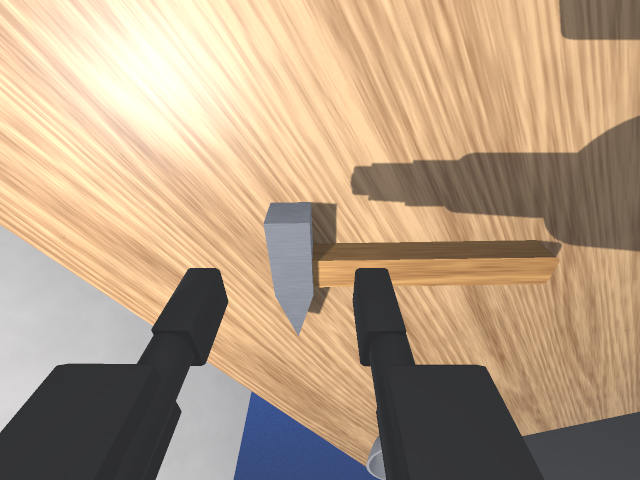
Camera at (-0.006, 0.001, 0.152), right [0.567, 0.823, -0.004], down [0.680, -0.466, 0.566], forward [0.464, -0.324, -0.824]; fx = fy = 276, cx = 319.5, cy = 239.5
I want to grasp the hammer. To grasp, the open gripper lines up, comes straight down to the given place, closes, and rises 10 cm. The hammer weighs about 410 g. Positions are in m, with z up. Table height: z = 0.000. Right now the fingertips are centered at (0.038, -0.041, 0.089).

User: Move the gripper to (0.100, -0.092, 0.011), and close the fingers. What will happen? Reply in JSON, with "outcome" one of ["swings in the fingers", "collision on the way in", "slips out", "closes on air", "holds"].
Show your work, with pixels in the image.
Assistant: Open fingertips: (268, 290) and (324, 290)
Their height above the table: 0.011 m
Way in: clear.
The fingers overlap it by 0.014 m from their tips.
Width at the pads: 0.022 m
Once gripped, the pads press on it about 15° from head-on.
Weight: about 410 g
Center of mass: (306, 264), 0.026 m horizontally from the middle of where it's gripped
The pads can hold that.
Answer: {"outcome": "holds"}

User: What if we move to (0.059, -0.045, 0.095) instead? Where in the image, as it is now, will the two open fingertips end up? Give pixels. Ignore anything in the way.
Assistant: (256, 340) and (375, 340)

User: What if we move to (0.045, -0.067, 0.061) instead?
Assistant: (212, 274) and (303, 274)

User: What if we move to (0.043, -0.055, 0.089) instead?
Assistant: (205, 310) and (324, 310)

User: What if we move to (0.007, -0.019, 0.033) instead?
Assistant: (247, 117) and (347, 117)

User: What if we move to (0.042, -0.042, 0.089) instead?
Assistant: (232, 294) and (358, 294)

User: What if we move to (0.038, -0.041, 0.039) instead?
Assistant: (256, 209) and (343, 209)

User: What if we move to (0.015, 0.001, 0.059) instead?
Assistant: (295, 118) and (422, 118)

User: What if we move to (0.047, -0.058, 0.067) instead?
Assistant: (226, 275) and (323, 275)
